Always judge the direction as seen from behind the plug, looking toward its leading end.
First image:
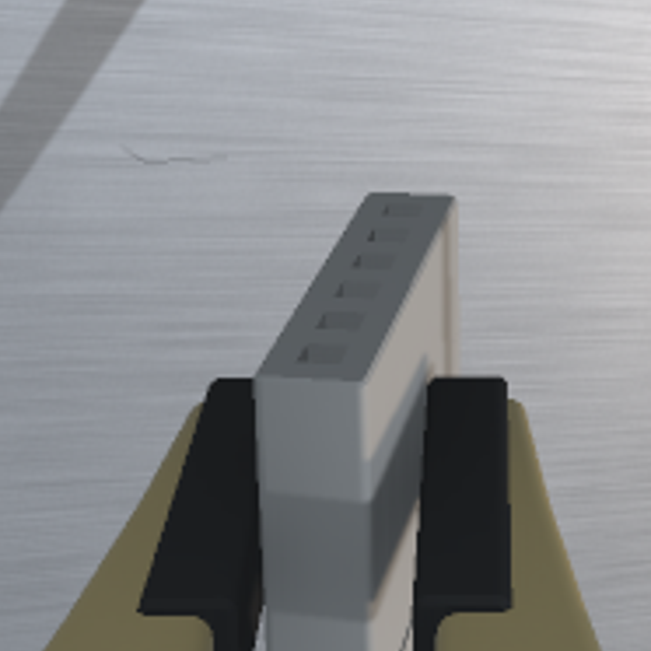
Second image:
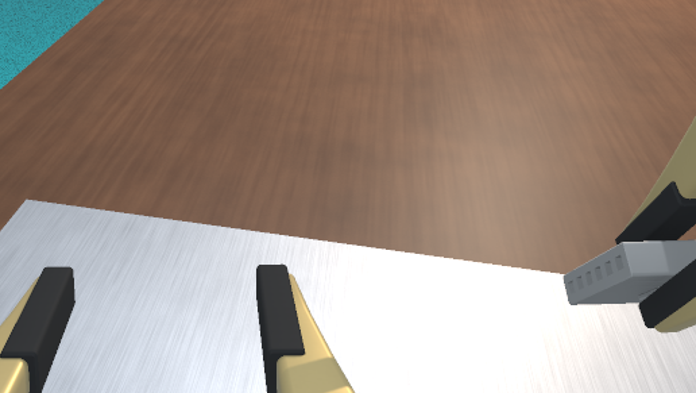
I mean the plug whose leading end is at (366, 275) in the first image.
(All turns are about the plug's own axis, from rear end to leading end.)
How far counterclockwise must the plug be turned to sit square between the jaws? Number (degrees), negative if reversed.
-9
